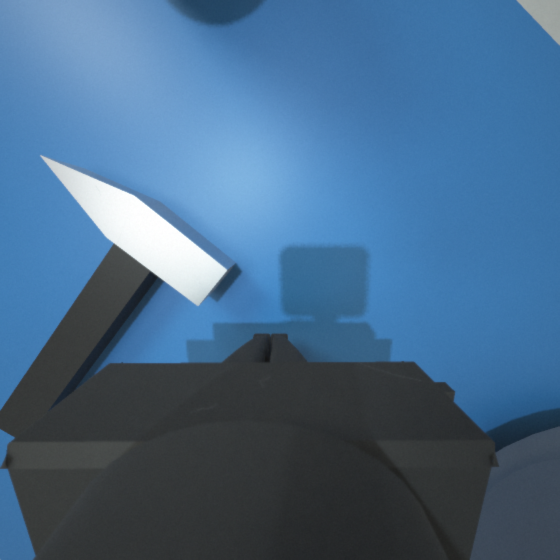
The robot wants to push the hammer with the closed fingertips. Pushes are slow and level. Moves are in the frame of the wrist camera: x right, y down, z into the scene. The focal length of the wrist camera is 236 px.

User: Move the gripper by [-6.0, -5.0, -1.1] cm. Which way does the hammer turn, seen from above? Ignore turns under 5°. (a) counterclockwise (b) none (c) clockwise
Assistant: b

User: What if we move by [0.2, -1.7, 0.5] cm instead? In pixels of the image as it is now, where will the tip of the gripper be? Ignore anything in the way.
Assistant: [274, 310]
